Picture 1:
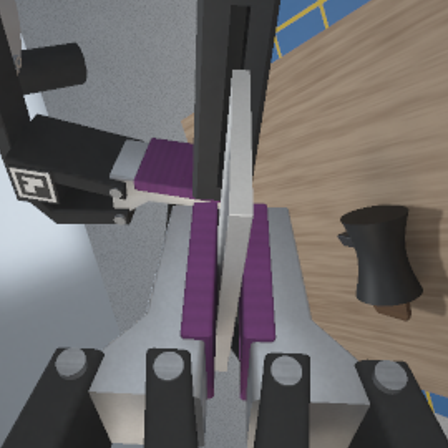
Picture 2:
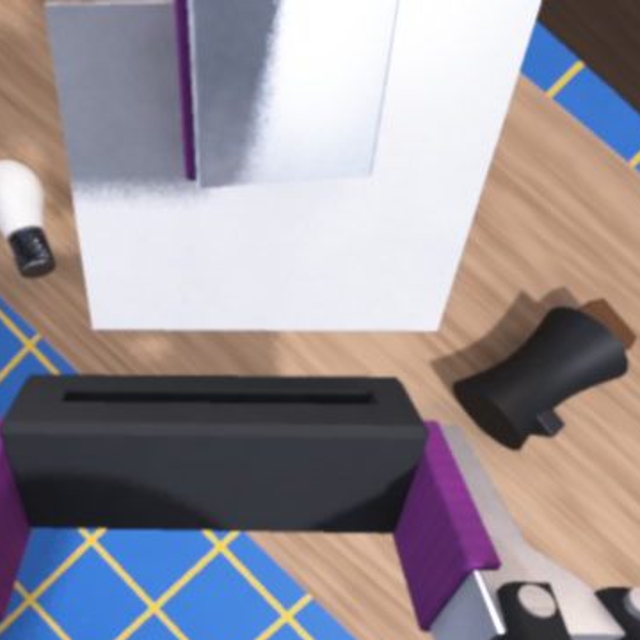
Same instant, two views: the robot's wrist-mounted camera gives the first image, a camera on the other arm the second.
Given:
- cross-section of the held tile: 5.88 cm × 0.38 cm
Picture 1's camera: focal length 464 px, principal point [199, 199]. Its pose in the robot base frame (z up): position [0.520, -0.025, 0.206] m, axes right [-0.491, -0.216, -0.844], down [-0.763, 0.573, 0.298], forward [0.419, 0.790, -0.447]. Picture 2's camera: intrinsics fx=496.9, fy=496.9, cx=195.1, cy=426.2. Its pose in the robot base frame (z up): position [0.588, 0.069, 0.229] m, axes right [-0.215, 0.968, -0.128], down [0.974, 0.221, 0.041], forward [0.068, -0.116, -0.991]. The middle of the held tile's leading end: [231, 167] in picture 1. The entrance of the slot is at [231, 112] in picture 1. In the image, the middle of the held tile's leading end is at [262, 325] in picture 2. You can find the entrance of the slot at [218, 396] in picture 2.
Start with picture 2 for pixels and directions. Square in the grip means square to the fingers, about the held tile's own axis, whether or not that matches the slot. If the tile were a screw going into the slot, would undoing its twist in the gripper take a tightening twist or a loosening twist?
It would take a loosening twist of 4 degrees.
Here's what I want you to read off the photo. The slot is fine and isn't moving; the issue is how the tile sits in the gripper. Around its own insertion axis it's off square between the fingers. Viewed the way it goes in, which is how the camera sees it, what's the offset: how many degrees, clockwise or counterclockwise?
4 degrees clockwise
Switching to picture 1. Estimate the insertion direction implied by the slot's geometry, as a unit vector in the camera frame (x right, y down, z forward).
[0.06, -0.72, 0.69]
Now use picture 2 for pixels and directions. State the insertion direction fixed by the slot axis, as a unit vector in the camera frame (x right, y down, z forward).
[0.01, 0.79, 0.61]
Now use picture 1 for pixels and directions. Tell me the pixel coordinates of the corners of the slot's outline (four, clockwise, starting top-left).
[230, 5], [251, 6], [231, 188], [216, 187]
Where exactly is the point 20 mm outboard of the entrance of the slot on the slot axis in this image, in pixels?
[229, 160]
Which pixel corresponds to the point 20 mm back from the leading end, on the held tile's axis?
[229, 224]
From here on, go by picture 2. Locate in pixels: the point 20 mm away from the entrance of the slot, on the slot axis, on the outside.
[220, 297]
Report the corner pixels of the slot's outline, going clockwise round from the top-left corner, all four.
[66, 388], [372, 390], [378, 404], [61, 401]
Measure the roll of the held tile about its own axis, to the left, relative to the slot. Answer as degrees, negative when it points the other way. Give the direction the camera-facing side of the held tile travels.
0
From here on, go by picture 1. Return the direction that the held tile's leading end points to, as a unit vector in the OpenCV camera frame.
[0.06, -0.72, 0.69]
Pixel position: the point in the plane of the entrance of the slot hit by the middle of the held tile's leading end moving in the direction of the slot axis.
[231, 133]
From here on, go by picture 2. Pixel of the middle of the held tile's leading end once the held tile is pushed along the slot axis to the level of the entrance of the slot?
[256, 394]
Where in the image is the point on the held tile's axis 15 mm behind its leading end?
[269, 237]
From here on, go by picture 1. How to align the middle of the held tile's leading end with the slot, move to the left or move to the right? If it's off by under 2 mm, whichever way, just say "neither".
neither
